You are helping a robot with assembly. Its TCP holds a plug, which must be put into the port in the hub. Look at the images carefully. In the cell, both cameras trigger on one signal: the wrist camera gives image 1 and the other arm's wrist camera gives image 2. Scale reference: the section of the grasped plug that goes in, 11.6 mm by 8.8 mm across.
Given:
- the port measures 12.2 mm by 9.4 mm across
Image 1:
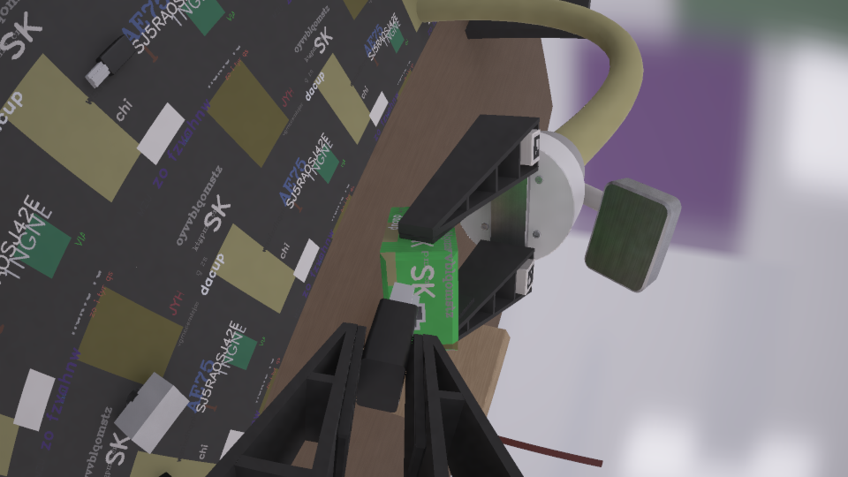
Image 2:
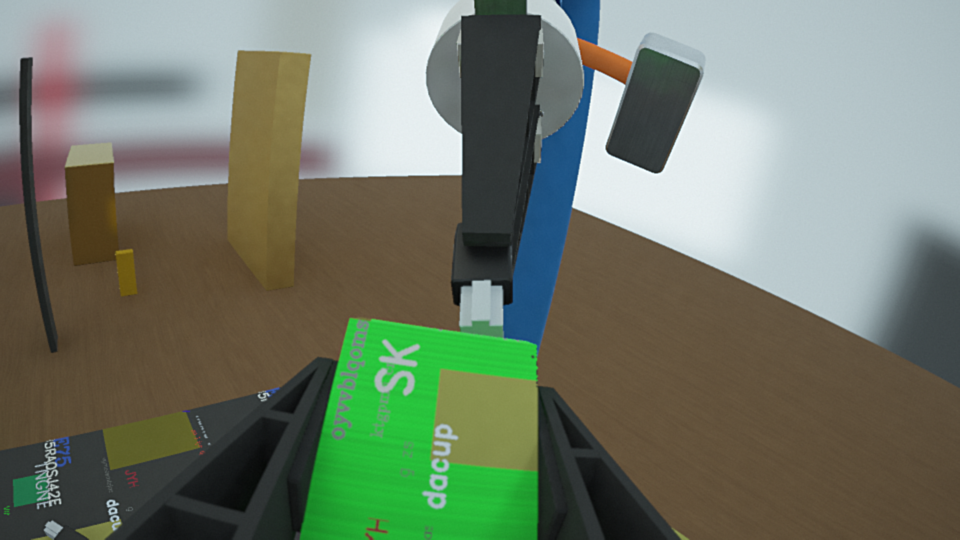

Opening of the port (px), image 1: (405, 313)
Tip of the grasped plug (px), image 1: (402, 298)
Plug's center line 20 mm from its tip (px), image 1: (392, 335)
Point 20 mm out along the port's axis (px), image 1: (403, 345)
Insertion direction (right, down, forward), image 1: [0.01, -0.38, 0.93]
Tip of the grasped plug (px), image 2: (481, 333)
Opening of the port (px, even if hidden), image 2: (428, 365)
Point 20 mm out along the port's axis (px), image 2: (436, 304)
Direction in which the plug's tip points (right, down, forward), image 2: [-0.01, 0.69, -0.73]
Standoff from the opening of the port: 12.2 mm
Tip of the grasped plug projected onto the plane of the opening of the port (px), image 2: (479, 372)
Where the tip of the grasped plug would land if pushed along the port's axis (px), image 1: (404, 281)
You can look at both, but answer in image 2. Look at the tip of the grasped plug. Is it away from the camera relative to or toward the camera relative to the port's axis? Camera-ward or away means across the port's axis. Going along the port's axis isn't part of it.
Away
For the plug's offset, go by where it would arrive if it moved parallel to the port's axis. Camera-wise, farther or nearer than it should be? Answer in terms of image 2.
Farther
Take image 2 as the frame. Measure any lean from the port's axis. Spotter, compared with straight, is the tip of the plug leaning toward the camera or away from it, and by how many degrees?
Toward the camera, 5°
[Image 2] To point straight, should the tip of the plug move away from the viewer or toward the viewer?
away
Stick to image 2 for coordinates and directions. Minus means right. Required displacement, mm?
13.1 mm
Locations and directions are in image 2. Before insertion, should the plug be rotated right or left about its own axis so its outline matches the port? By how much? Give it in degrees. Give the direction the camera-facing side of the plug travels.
Right, 12°
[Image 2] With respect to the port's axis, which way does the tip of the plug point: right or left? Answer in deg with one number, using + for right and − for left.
2
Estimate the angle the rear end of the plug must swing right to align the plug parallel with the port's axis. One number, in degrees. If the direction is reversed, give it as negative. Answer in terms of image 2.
2
